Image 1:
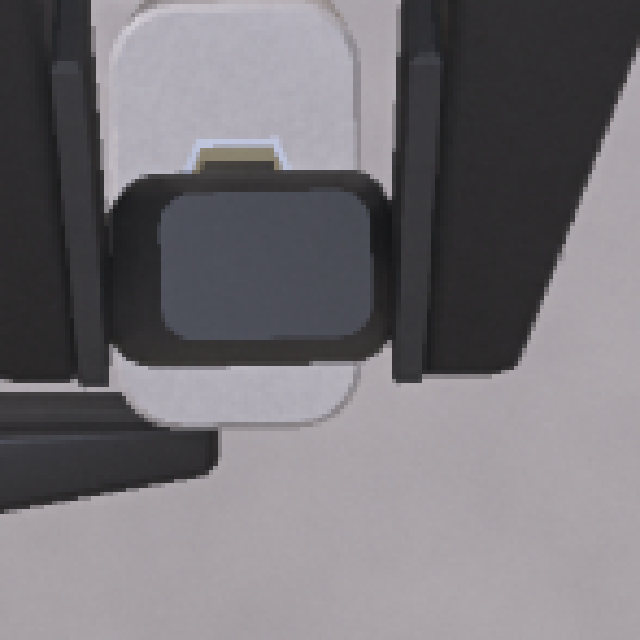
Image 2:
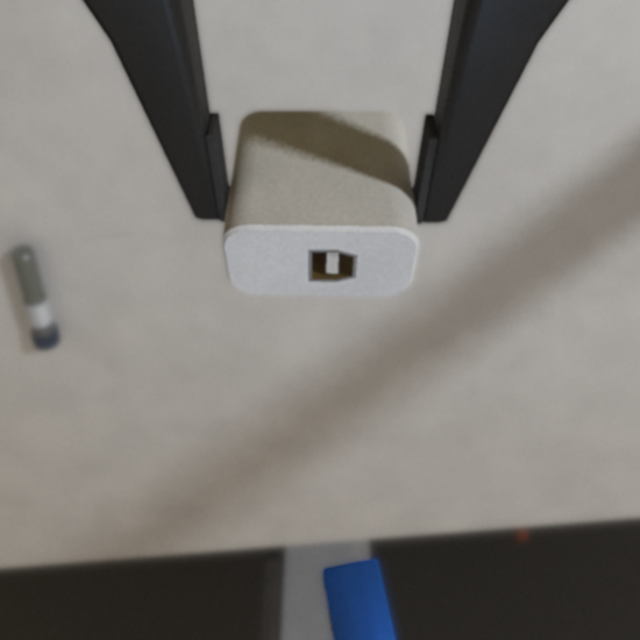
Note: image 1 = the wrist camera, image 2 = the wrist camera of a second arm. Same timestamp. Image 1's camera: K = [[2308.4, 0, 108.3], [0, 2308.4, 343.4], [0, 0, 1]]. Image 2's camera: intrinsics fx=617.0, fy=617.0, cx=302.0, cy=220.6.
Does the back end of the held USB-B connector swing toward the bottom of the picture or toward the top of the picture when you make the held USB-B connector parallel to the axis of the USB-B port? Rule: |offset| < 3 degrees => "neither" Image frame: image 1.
Down
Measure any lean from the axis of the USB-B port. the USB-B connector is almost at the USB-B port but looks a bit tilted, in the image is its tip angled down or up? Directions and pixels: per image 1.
its tip is angled down.
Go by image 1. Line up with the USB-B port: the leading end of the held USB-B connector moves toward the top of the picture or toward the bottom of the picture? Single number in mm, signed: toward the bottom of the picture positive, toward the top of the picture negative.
2
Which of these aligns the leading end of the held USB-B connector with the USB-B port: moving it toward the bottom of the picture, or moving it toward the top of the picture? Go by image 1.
Down
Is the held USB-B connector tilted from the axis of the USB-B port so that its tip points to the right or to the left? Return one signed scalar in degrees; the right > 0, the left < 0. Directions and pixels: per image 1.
-5.4
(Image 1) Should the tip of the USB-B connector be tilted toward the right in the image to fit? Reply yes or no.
yes
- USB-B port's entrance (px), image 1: (237, 193)
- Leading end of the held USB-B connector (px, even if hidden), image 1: (214, 280)
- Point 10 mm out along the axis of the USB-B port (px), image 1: (237, 211)
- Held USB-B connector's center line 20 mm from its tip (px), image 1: (245, 271)
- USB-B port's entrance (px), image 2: (332, 266)
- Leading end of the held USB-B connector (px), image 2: (349, 566)
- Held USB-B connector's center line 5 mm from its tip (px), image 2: (357, 610)
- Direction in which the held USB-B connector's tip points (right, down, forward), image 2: [-0.18, -0.79, 0.58]
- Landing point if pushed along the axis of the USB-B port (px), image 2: (343, 262)
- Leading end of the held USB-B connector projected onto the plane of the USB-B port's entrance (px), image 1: (222, 169)
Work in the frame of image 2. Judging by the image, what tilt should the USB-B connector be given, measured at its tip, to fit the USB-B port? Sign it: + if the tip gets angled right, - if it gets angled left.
11.5°
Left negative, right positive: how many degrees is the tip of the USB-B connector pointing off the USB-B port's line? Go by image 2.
-11.5°
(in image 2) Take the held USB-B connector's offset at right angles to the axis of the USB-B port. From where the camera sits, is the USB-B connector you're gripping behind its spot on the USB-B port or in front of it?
In front
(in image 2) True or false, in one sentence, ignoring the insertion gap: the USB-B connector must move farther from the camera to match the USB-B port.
True, it must move farther from the camera.
